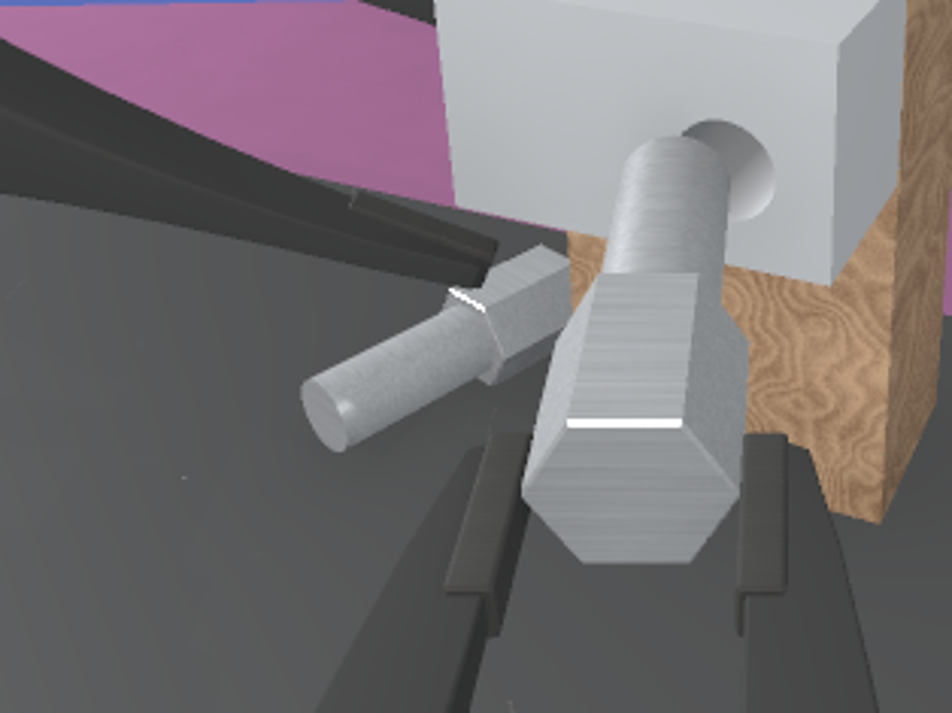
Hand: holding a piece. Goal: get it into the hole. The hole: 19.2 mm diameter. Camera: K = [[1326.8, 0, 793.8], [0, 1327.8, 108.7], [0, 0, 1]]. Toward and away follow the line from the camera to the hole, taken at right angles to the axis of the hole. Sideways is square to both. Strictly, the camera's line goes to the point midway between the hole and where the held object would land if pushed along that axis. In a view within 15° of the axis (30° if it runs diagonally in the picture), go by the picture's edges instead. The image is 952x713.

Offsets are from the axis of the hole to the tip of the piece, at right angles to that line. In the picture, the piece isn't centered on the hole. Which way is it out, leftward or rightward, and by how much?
Leftward, 4.5 mm
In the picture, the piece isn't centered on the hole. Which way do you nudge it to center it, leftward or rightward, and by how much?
Rightward, 4.5 mm
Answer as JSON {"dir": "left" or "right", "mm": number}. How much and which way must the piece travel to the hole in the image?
{"dir": "right", "mm": 4.5}
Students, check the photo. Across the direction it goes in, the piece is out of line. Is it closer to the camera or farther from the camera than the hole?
Farther
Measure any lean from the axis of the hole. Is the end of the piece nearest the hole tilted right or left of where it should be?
left
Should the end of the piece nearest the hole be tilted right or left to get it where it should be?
right
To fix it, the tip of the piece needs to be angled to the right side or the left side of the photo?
It needs to be angled to the right side.
